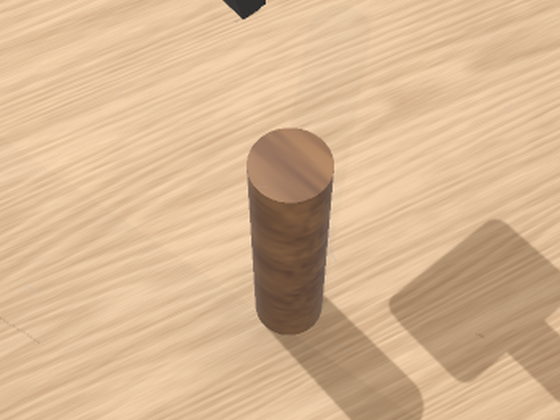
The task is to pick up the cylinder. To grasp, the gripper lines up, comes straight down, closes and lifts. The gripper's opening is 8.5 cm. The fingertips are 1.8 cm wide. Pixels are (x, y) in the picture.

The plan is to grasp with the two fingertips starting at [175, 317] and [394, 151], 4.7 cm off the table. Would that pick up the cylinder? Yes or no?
Yes
